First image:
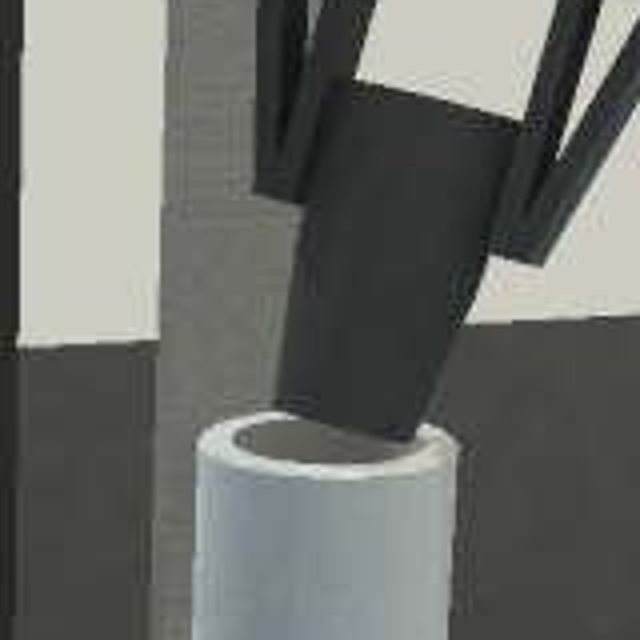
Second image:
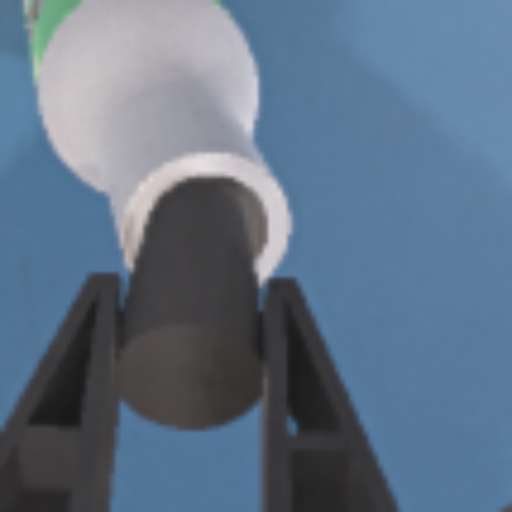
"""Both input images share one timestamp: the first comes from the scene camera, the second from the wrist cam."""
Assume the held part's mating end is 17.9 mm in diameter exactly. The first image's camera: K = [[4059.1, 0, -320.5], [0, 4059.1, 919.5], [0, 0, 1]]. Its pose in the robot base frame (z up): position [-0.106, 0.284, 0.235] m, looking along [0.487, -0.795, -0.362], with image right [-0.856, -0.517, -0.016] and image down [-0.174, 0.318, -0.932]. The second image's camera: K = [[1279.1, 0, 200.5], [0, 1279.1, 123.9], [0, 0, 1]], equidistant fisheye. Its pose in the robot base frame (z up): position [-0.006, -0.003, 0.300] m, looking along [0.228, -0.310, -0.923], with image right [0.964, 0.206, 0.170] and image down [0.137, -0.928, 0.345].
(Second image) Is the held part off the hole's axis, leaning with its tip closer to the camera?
Yes
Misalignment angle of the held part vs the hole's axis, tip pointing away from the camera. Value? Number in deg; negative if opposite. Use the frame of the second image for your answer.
-9
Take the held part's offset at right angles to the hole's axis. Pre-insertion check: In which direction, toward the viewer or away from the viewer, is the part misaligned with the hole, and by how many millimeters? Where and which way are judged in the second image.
Toward the viewer, 3.4 mm
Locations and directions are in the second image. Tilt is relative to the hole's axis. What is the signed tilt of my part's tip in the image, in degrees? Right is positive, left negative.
15°
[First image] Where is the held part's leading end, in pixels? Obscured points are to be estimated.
(341, 426)
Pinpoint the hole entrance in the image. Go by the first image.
(327, 440)
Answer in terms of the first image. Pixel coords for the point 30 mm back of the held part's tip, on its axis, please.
(429, 116)
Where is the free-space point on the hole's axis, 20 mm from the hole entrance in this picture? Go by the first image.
(336, 234)
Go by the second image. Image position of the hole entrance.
(206, 232)
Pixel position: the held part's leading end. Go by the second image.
(197, 221)
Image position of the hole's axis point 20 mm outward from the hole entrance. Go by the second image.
(233, 297)
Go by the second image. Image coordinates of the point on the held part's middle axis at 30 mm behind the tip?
(189, 371)
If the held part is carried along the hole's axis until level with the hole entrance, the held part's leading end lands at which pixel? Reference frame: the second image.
(194, 215)
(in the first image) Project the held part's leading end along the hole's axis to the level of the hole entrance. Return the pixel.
(340, 449)
